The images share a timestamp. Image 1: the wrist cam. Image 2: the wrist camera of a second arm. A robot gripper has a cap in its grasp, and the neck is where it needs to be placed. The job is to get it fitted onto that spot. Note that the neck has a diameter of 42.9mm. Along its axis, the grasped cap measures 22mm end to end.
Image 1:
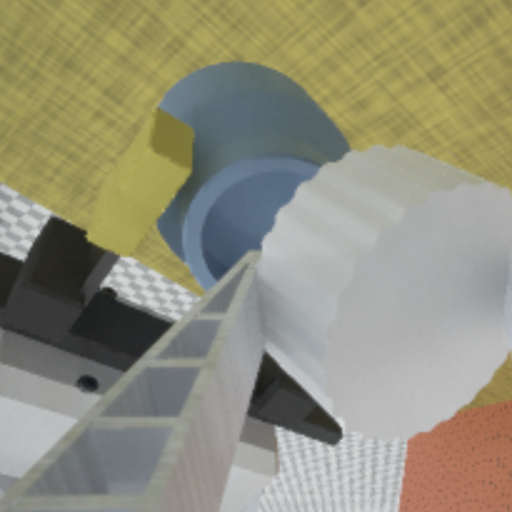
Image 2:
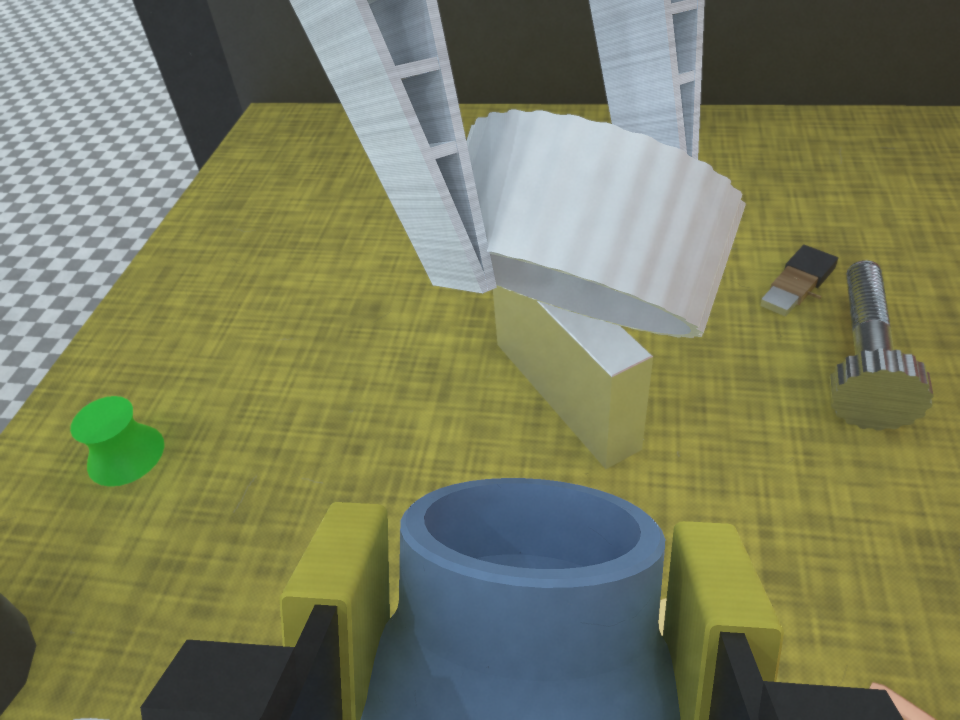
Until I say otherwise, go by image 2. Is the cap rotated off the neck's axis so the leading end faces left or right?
left
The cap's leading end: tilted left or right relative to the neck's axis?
left
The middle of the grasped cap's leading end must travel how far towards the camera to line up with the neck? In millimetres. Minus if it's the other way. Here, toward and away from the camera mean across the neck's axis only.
14.8
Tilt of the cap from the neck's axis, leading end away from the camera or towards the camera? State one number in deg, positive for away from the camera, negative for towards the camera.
-13
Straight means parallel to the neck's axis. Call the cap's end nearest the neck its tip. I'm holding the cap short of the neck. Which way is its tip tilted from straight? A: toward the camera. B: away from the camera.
A
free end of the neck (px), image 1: (278, 241)
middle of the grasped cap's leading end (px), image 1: (368, 269)
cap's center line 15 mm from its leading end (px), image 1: (417, 302)
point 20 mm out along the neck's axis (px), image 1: (293, 280)
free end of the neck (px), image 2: (531, 520)
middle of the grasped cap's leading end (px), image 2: (563, 293)
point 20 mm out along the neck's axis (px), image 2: (537, 401)
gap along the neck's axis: 36.0 mm
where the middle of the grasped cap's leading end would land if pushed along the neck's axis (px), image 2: (552, 490)
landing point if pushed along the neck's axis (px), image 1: (325, 200)
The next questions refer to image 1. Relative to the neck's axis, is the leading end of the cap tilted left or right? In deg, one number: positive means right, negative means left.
-18
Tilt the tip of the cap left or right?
Right
